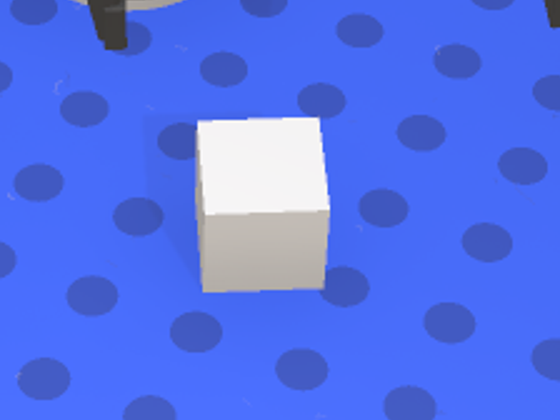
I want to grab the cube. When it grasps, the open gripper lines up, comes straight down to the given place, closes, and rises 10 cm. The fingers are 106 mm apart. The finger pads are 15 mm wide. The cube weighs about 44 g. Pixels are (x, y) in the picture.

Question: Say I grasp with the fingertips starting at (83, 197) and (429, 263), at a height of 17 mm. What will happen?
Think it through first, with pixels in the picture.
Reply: Way in: clear.
The fingers overlap it by 19 mm from their tips.
Width at the pads: 40 mm
Once gripped, the pads press on it about 10° from head-on.
Weight: about 44 g
Center of mass: (260, 204), 11 mm horizontally from the middle of where it's gripped
The pads can hold that.
Answer: It's held firmly, and lifts cleanly.
